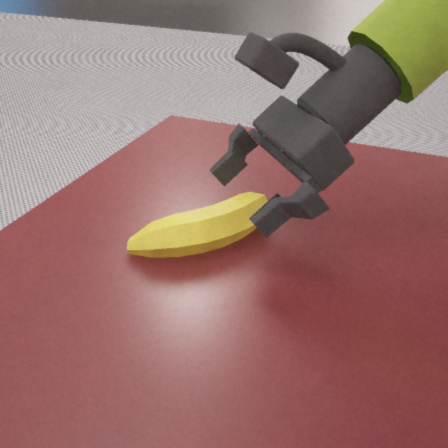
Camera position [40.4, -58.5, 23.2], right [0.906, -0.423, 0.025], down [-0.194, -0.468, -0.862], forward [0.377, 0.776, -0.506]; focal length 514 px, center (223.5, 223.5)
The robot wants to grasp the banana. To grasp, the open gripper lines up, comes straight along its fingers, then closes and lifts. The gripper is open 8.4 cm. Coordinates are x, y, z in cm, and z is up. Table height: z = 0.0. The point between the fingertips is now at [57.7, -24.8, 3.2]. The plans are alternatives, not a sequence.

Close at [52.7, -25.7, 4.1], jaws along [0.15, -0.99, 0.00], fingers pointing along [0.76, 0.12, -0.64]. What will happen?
The fingers miss it, and close on air.

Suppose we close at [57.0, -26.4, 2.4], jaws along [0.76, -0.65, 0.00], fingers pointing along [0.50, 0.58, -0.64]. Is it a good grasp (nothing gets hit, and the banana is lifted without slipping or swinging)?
No

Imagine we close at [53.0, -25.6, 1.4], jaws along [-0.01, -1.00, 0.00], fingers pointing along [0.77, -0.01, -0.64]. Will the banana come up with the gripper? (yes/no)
yes

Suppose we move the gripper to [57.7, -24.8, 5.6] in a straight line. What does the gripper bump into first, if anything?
Nothing
